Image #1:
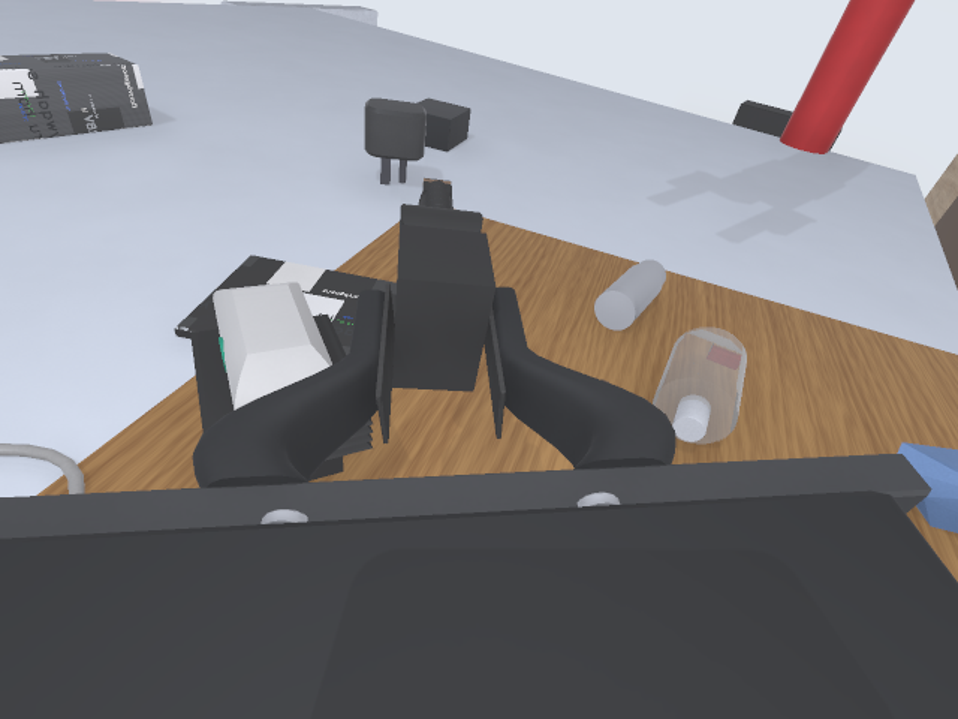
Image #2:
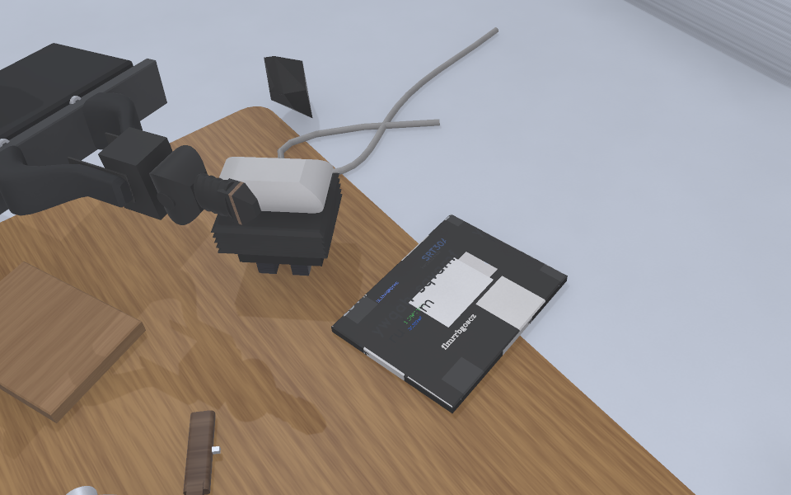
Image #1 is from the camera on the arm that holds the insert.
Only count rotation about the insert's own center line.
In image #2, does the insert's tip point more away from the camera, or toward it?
toward
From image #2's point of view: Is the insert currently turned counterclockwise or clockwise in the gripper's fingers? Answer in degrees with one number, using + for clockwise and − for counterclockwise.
-7
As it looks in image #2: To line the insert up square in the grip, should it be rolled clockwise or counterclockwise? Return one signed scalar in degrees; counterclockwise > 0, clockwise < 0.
-7
